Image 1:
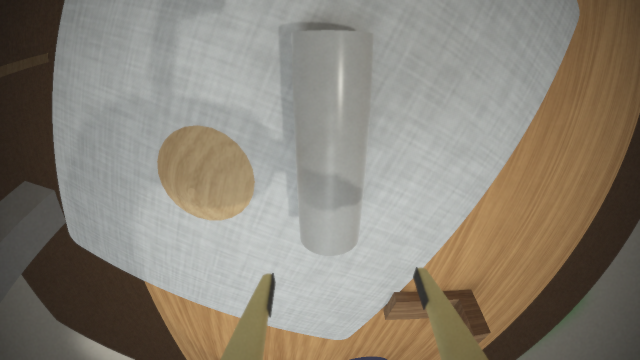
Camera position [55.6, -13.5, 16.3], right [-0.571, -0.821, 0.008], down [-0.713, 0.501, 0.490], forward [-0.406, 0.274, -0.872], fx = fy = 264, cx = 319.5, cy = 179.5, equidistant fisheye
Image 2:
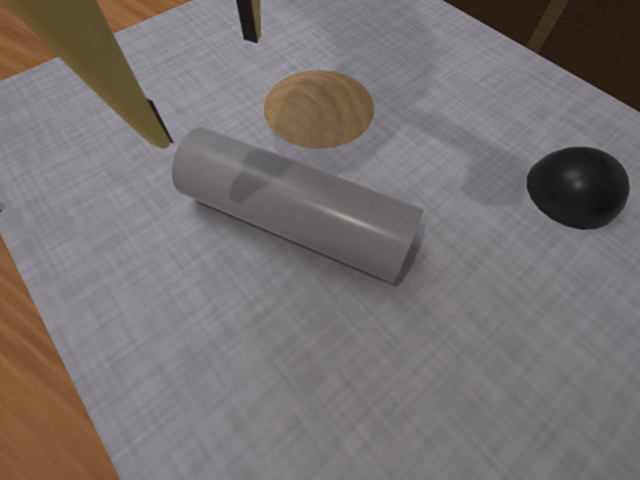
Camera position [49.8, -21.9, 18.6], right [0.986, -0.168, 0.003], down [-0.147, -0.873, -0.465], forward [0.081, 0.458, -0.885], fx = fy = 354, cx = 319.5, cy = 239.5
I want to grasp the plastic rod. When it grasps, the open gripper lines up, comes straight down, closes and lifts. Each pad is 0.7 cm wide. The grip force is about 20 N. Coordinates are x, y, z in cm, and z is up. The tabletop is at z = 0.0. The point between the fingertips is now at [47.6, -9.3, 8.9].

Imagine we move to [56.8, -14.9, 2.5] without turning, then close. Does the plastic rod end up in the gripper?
No.

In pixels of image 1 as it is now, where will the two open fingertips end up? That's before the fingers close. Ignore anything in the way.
[265, 15] and [388, 14]

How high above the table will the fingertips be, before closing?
2.5 cm
